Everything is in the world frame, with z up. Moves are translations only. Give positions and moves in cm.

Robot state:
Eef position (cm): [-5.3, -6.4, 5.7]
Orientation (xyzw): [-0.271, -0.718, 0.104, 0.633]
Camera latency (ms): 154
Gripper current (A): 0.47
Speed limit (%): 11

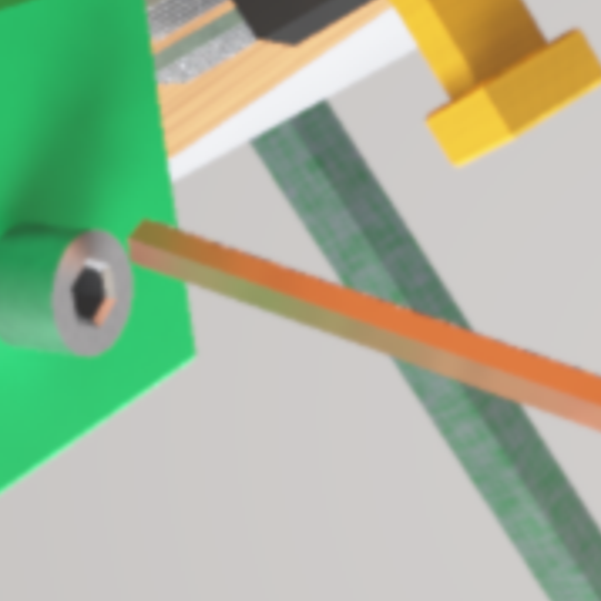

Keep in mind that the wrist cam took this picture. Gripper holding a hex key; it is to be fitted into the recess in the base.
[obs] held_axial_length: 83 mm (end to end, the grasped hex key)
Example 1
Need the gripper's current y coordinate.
-6.4 cm
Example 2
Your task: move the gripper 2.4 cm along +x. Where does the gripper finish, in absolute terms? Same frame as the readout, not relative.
[-2.9, -6.4, 5.7]
